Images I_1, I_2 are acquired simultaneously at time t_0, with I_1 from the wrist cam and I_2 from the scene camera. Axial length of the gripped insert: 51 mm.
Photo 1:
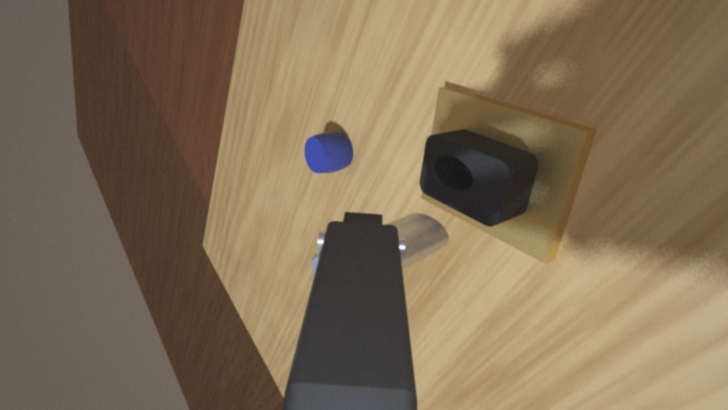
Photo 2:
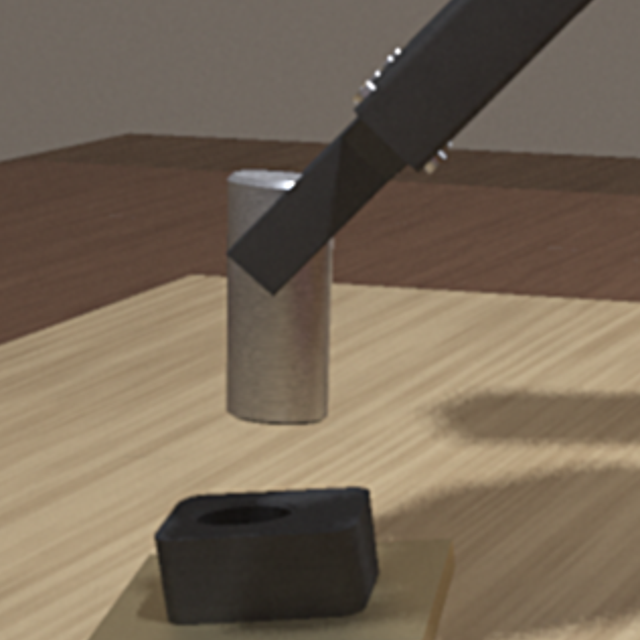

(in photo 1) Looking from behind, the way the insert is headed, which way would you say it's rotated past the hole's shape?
Counterclockwise.
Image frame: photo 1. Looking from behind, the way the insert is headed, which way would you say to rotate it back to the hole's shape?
Clockwise.
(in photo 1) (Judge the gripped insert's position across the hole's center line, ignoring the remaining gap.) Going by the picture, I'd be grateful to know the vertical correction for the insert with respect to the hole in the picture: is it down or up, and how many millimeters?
Up, 18.7 mm
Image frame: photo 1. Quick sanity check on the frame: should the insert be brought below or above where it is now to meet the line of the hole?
Above
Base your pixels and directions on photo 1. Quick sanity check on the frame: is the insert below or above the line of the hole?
Below
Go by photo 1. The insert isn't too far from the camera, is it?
No, it isn't.
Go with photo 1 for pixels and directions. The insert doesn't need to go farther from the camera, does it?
Yes, it does.
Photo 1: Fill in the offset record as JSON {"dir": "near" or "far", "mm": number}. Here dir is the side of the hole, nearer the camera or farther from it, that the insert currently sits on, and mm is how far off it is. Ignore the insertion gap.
{"dir": "near", "mm": 3.2}
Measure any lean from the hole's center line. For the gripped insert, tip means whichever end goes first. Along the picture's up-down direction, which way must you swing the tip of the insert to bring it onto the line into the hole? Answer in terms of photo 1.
Downward
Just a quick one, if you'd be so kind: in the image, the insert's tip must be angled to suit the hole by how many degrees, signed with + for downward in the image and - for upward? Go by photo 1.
+3°
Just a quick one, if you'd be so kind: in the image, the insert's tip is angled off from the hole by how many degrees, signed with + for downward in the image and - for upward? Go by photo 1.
-3°
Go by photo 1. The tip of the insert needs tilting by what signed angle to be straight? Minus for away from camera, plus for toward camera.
+7°
